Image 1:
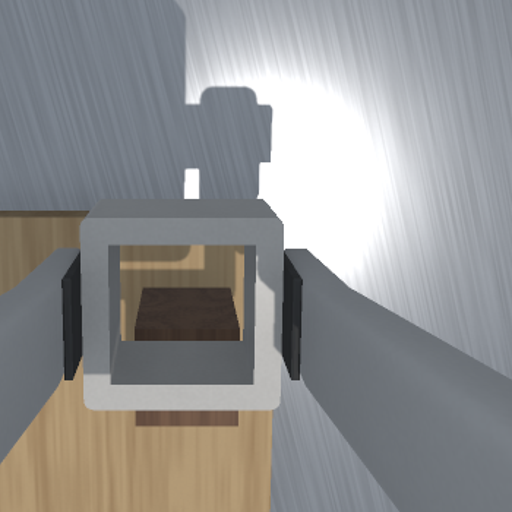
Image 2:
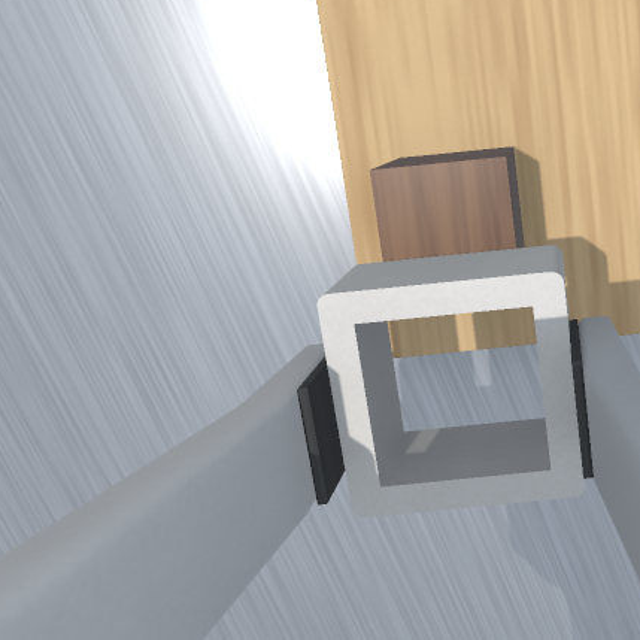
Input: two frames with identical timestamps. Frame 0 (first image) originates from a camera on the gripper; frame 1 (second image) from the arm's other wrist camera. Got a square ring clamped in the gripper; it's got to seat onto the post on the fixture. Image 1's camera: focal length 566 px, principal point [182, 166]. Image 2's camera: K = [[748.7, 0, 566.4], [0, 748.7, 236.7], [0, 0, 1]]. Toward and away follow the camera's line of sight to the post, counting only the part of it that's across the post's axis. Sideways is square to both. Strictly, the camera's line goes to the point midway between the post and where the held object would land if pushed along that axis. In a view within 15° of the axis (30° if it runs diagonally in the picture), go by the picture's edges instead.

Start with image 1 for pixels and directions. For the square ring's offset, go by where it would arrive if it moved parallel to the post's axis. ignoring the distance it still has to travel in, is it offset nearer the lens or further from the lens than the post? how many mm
nearer the lens, 22.2 mm
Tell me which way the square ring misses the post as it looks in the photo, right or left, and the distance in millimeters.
Left, 1.0 millimeters
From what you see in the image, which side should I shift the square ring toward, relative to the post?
The right
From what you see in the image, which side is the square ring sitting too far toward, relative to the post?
The left
